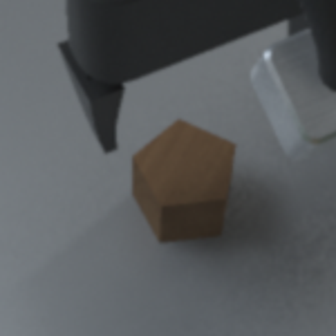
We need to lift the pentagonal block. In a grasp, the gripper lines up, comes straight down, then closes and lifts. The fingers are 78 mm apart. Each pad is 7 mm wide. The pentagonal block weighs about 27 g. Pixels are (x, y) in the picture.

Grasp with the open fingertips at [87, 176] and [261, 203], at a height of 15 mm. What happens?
It's held firmly, and lifts cleanly.
